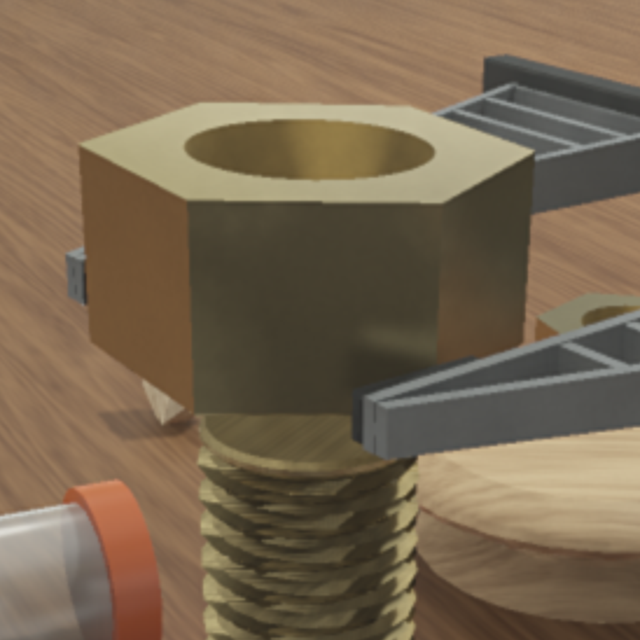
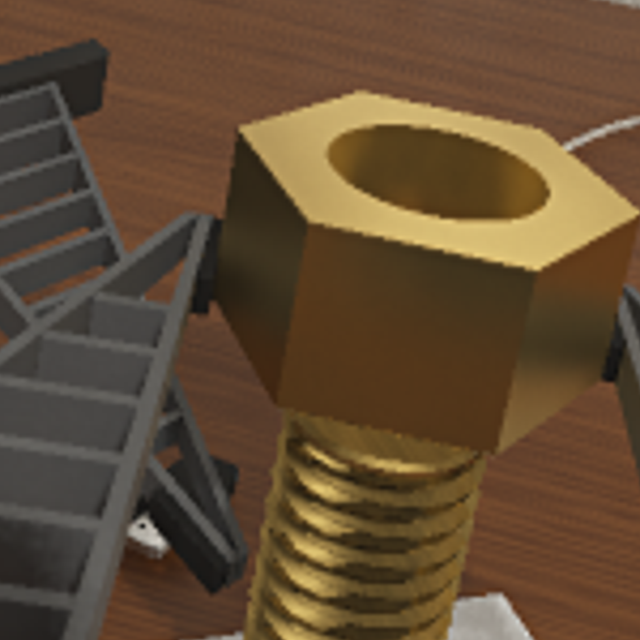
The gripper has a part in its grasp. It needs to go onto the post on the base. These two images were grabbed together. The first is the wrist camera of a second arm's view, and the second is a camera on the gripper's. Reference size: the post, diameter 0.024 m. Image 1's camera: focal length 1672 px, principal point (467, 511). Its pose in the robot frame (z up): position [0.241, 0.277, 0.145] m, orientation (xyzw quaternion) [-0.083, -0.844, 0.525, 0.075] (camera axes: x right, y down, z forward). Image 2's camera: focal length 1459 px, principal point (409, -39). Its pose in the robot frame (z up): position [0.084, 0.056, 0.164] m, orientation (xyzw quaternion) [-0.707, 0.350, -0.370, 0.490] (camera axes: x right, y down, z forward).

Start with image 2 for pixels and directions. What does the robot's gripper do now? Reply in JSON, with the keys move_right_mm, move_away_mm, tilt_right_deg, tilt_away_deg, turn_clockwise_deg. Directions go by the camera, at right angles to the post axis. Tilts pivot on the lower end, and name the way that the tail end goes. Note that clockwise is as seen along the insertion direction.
{"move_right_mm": 0.0, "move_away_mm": 0.1, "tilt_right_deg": 0, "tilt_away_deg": 0, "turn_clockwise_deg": 0}
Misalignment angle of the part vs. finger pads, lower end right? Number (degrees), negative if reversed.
0
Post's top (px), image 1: (309, 419)
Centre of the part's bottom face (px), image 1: (310, 344)
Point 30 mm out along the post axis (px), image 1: (309, 134)
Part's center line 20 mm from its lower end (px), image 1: (310, 151)
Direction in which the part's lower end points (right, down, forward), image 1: [-0.04, 0.90, 0.44]
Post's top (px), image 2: (391, 405)
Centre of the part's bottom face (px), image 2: (404, 339)
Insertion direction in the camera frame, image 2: [-0.18, 0.95, 0.24]
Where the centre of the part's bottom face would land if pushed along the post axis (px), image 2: (391, 405)
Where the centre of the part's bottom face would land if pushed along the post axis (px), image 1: (310, 419)
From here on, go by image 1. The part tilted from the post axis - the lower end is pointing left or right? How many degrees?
0 deg
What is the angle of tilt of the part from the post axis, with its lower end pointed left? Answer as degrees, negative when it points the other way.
0
